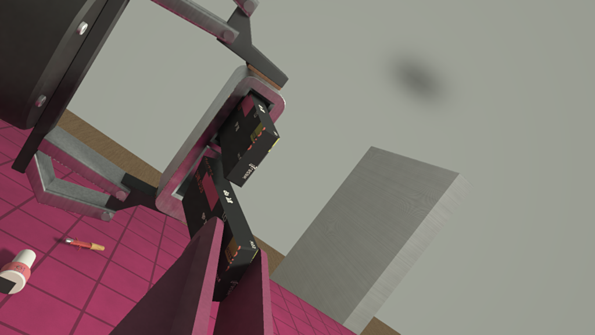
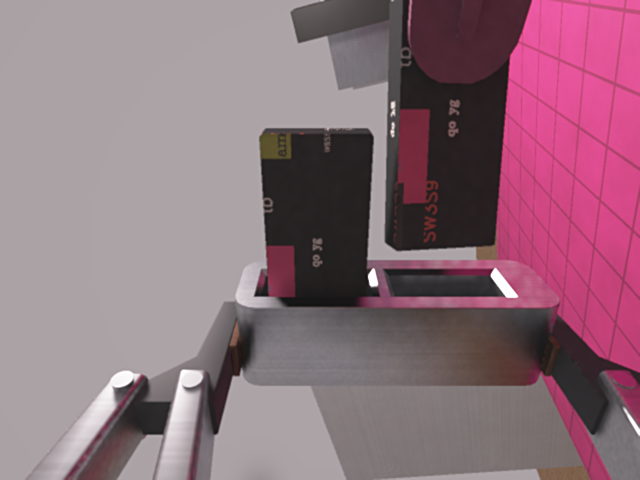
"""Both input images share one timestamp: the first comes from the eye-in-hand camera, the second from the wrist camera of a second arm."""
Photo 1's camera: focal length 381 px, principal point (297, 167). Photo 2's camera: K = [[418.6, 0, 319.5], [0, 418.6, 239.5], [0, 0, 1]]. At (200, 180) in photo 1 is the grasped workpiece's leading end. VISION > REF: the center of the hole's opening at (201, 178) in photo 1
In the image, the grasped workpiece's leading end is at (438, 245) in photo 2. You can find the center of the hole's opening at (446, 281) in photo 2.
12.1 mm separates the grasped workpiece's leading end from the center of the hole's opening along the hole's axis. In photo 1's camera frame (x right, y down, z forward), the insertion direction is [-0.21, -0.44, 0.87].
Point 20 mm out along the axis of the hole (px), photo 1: (201, 199)
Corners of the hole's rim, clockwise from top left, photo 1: (207, 149), (229, 161), (196, 205), (175, 194)
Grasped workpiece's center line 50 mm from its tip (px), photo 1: (226, 260)
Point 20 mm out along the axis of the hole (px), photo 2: (456, 209)
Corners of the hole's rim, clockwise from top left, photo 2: (388, 271), (492, 271), (509, 293), (395, 293)
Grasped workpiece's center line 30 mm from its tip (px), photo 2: (445, 116)
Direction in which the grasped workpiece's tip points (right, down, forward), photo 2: [0.01, 0.98, 0.22]
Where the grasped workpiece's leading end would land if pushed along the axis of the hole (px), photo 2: (432, 288)
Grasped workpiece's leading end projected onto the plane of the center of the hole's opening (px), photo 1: (200, 167)

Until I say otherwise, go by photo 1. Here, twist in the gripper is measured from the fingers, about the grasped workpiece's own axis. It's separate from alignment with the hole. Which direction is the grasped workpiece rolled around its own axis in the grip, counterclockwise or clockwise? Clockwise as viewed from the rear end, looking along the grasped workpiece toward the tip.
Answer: Counterclockwise

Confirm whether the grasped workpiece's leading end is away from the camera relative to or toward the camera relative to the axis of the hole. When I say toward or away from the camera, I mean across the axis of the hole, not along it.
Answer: Toward

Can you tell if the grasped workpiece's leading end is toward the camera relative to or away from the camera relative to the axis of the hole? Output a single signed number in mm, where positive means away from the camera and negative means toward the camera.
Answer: -5.4

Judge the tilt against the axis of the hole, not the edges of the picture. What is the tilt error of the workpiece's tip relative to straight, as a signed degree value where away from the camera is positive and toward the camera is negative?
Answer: -5.8°

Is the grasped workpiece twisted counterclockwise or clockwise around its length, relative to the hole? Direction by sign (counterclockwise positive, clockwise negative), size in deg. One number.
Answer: 9.9

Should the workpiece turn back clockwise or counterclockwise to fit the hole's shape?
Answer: clockwise

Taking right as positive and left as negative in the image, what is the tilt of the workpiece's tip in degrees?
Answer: -10.6°

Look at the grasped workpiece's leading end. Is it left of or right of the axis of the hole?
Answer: Left

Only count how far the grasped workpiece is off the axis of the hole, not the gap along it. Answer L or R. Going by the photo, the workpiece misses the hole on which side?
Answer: L
